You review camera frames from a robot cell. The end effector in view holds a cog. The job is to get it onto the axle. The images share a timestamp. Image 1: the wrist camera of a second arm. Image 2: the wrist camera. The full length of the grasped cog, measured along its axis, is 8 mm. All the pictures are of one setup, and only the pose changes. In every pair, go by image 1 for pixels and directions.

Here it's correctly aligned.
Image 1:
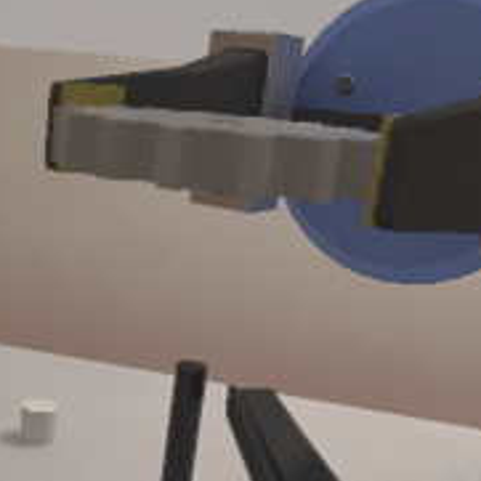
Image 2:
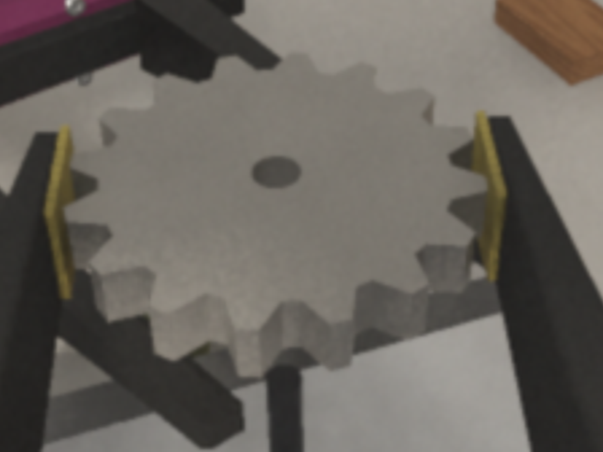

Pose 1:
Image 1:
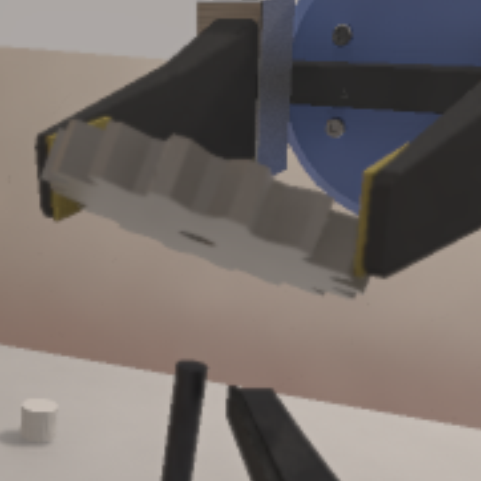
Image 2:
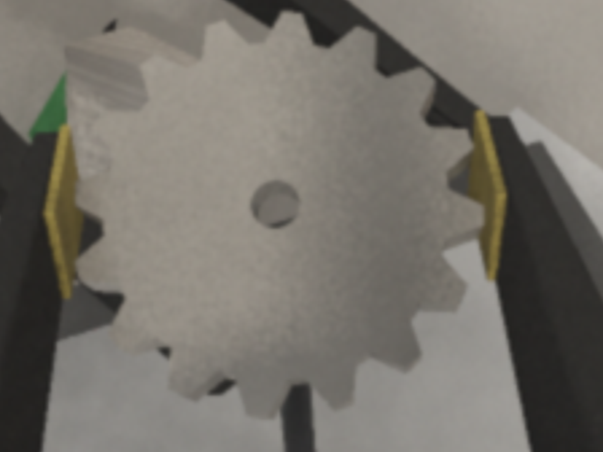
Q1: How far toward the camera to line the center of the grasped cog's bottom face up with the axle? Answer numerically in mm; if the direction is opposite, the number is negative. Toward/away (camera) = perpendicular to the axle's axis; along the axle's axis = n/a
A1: -3.3

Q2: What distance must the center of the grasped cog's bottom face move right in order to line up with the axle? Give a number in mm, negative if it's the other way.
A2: 1.9
